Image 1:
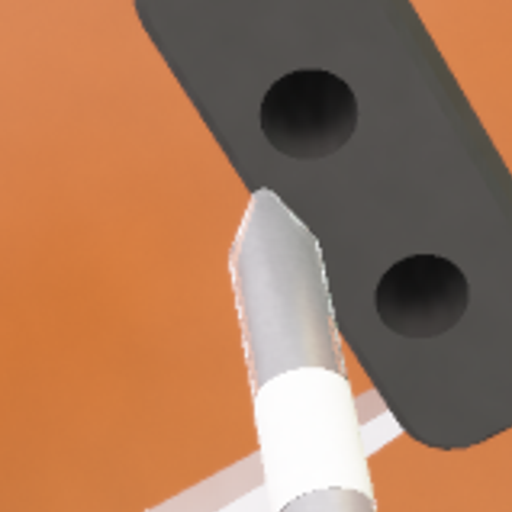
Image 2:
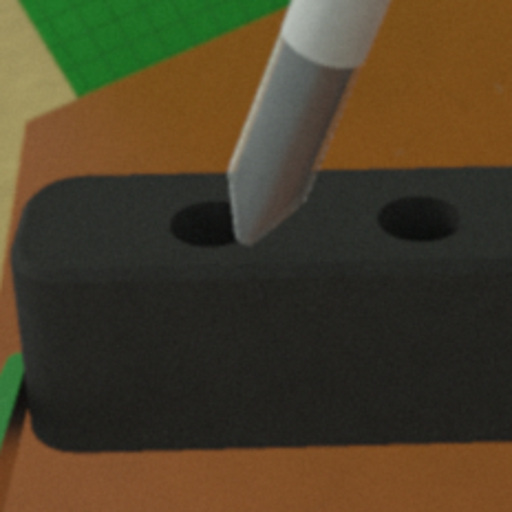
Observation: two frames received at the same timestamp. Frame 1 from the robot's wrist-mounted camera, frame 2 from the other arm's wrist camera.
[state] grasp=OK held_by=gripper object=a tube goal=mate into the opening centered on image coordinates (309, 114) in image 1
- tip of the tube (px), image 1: [263, 196]
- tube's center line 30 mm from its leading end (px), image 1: [312, 449]
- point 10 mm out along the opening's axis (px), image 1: [317, 157]
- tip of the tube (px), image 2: [245, 238]
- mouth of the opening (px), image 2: [212, 223]
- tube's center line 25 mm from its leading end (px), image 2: [325, 40]
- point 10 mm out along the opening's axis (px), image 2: [207, 142]
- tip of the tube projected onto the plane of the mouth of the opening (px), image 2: [246, 261]
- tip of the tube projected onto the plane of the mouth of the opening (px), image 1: [261, 184]
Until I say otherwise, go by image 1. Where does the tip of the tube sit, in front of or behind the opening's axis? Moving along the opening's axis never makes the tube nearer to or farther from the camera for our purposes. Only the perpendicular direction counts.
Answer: behind
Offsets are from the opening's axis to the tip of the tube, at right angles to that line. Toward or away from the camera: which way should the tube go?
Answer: Toward the camera
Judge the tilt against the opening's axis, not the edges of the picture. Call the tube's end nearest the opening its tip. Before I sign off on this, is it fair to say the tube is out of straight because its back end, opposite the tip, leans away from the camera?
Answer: Yes
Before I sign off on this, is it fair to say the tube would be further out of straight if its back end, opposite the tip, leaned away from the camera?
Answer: Yes
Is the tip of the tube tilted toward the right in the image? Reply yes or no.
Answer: no
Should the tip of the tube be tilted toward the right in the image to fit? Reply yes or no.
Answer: yes
